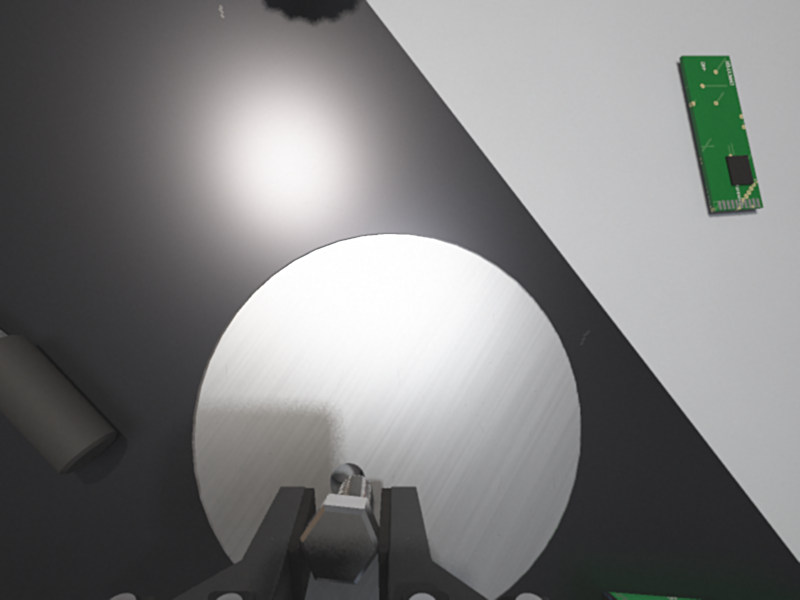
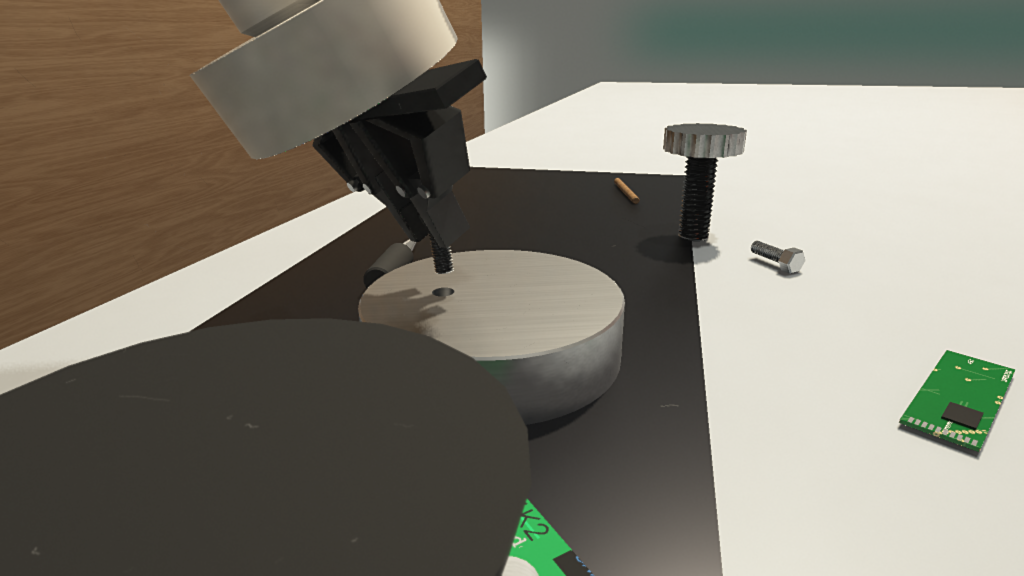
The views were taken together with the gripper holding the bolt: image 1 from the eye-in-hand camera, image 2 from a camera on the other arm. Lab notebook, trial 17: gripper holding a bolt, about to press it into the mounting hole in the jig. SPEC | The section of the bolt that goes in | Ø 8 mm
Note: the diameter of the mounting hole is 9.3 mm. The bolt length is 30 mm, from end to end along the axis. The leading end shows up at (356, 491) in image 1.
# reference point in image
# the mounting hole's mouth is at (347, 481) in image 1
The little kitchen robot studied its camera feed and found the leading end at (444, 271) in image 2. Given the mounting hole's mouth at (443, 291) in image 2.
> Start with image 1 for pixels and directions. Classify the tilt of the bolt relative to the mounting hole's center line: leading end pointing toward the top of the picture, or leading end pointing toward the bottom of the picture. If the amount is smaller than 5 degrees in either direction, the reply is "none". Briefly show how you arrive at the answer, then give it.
Leading end at (356, 491)
30 mm back along its center line: (339, 545)
If it were straight, that would be at (365, 541)
The difference has a component of 2.8 px toward the bottom of the picture
At about 6.18 px/mm, that's 2.8 / 6.18 = 0.5 mm
Its back end leans asin(0.5 / 30) = 1° that way, so its leading end points toward the top of the picture
Answer: none

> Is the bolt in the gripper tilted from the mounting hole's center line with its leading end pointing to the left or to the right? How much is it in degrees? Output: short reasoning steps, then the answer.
Leading end at (356, 491)
30 mm back along its center line: (339, 545)
If it were straight, that would be at (365, 541)
The difference has a component of 26.1 px to the left
At about 5.82 px/mm, that's 26.1 / 5.82 = 4.5 mm
Its back end leans asin(4.5 / 30) = 9° that way, so its leading end points to the right
Answer: Right, 9 degrees

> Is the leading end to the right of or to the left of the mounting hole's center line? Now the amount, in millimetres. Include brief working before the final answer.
Leading end at (356, 491), mounting hole at (347, 481)
Gap along the axis ≈ 9.5 mm
Pushed straight in, it lands at (354, 480)
Its miss has a component of 7.0 px to the right
Scale that way ≈ 3.84 px/mm
Offset = 7.0 / 3.84 = 1.8 mm
Answer: Right, 1.8 mm
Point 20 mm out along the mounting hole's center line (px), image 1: (350, 506)
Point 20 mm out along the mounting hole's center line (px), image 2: (440, 245)
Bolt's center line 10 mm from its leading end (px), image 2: (440, 247)
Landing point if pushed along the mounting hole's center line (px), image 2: (445, 293)
